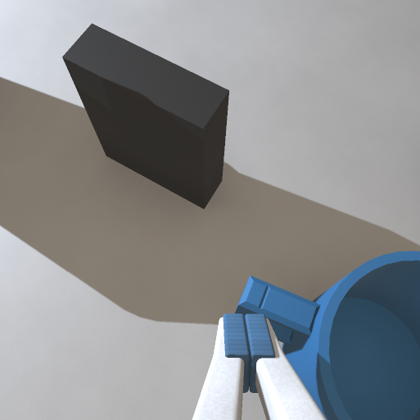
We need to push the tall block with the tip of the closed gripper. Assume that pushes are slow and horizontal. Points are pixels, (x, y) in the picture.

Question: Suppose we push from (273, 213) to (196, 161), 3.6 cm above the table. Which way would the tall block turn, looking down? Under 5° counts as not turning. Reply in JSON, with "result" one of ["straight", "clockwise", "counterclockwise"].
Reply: {"result": "straight"}

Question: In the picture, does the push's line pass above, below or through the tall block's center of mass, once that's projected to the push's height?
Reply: Through it
